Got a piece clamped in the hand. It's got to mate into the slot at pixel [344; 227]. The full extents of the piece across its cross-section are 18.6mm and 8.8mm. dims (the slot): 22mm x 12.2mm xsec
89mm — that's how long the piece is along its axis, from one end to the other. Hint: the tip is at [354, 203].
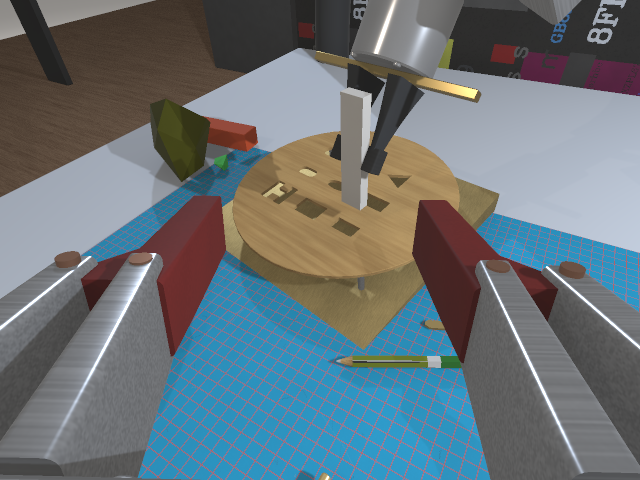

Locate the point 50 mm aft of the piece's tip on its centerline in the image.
[354, 146]

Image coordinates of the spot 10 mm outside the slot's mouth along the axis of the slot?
[344, 217]

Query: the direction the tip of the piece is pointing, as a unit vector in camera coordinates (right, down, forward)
[0.05, 0.74, 0.67]

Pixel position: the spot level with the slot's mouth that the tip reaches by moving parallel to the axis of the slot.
[354, 217]

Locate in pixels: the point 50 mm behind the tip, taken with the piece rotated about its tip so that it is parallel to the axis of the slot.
[351, 149]

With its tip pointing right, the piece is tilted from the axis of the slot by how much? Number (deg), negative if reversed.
-2.8

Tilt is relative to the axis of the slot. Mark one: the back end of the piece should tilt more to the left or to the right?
left

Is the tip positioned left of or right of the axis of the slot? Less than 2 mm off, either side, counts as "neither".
Right

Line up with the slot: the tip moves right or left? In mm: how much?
Left, 9 mm

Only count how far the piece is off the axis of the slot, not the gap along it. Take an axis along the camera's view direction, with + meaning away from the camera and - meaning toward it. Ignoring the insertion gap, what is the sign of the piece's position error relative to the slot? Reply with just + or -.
+

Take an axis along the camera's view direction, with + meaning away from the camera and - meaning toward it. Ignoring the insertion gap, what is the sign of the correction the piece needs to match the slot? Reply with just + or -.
-

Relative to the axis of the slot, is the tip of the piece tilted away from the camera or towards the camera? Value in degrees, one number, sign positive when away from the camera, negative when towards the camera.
-3.4

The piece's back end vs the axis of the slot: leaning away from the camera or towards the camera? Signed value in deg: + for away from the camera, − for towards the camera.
3.4
